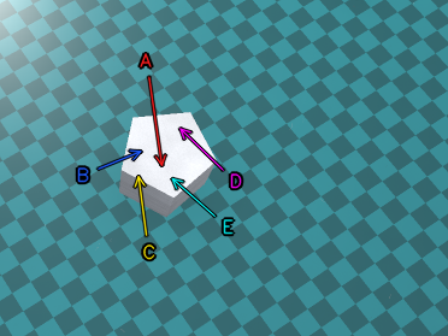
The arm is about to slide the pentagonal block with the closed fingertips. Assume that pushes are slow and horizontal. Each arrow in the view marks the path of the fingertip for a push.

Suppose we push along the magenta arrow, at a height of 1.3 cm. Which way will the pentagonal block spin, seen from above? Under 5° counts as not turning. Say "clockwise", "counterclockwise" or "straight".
counterclockwise
